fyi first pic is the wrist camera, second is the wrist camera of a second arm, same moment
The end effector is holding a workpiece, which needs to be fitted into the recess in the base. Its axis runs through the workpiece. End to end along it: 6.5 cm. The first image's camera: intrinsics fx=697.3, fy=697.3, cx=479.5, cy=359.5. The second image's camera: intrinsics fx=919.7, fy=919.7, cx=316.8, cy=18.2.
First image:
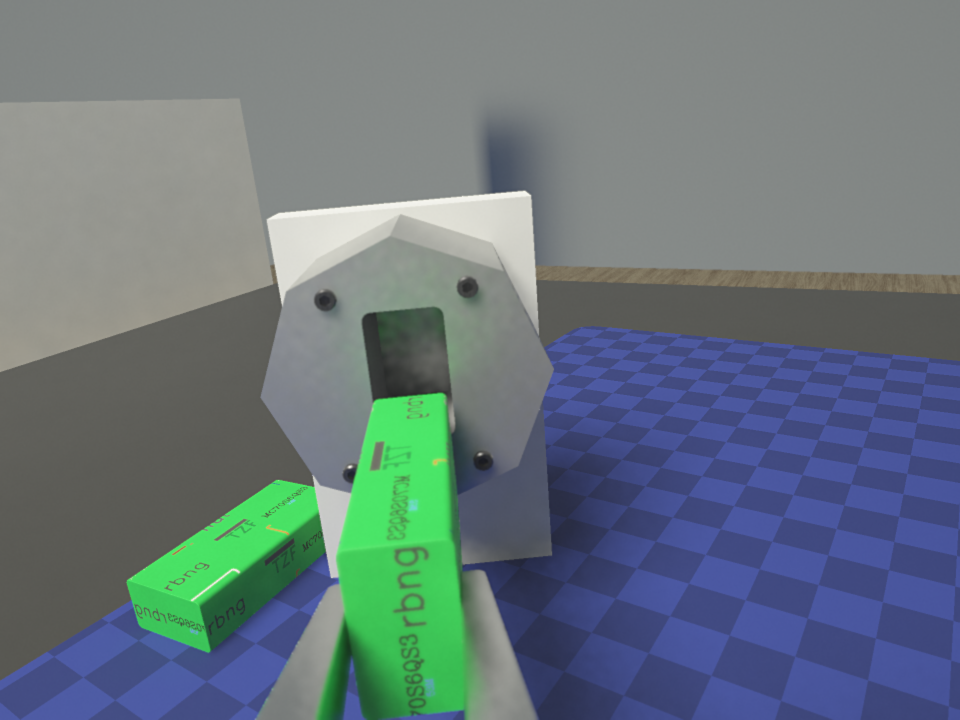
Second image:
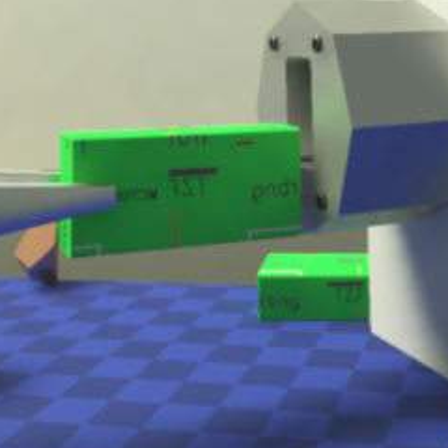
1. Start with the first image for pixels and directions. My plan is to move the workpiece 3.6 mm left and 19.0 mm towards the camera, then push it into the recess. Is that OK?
Not yet. Swing the workpiece's back end 2° away from the camera, pivoting on its tip. Then make that move, and slide it straight in.
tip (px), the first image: (416, 456)
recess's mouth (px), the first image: (409, 376)
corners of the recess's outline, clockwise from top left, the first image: (360, 313), (442, 305), (456, 434), (378, 442)
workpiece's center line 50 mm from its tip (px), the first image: (409, 577)
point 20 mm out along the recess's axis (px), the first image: (405, 408)
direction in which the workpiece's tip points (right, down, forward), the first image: [-0.06, -0.28, 0.96]
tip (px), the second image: (288, 178)
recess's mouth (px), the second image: (299, 112)
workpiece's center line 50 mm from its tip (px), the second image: (120, 190)
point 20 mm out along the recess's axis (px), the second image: (235, 116)
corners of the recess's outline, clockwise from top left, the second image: (285, 56), (310, 57), (314, 171), (288, 163)
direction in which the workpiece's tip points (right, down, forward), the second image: [0.90, 0.01, 0.43]
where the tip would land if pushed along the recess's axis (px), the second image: (300, 177)
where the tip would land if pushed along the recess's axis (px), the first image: (417, 449)
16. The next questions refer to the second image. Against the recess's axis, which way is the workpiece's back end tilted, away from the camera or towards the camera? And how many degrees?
towards, 1°
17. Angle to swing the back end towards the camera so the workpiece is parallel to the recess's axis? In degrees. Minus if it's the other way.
-1
